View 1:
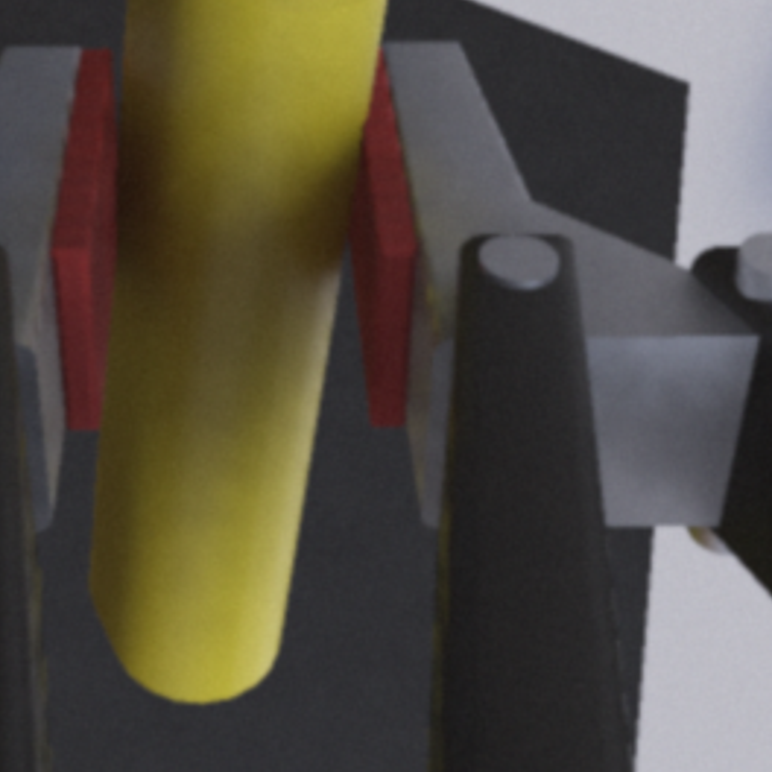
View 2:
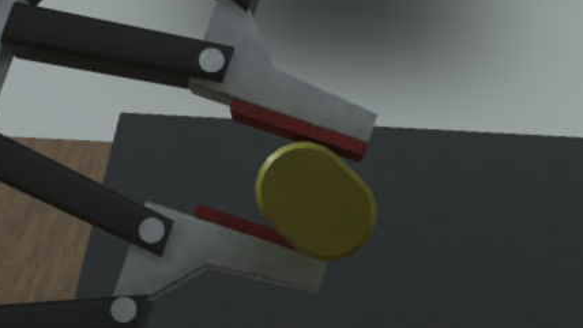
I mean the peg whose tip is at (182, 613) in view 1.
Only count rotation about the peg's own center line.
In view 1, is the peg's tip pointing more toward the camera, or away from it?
away
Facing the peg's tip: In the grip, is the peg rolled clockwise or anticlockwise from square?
clockwise
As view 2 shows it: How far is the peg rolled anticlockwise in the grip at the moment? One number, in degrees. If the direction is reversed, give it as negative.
-24
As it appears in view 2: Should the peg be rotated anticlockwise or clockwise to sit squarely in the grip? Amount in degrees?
anticlockwise, 24°
